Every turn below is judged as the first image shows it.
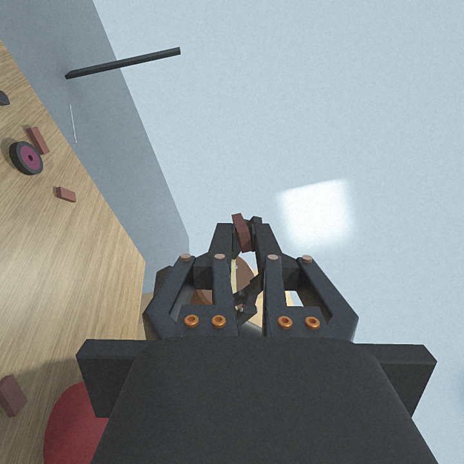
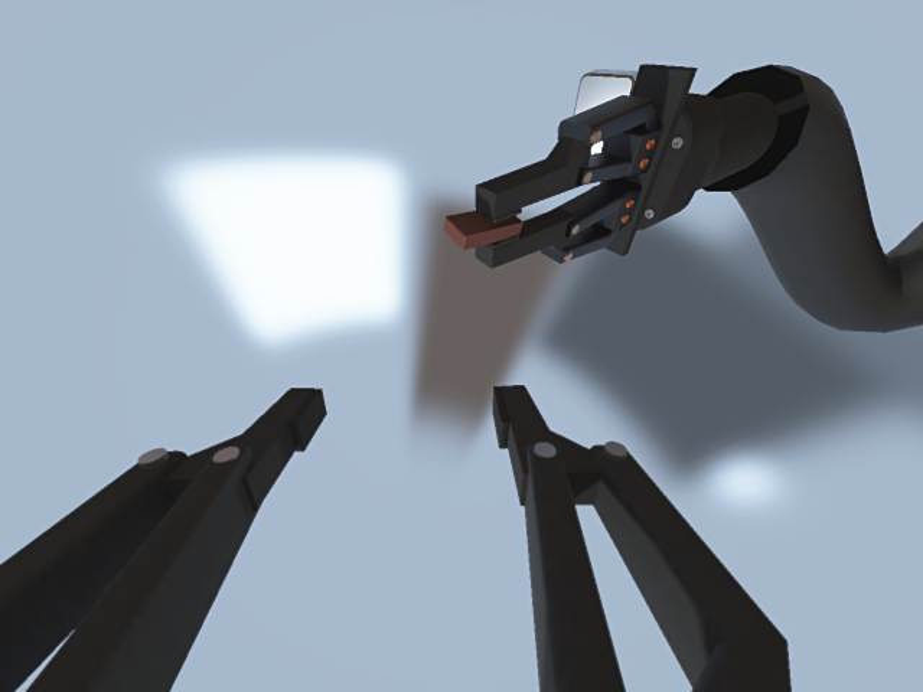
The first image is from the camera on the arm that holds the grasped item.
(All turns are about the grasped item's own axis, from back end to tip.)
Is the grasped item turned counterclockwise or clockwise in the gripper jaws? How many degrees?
counterclockwise, 12°

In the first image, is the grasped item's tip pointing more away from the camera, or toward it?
away
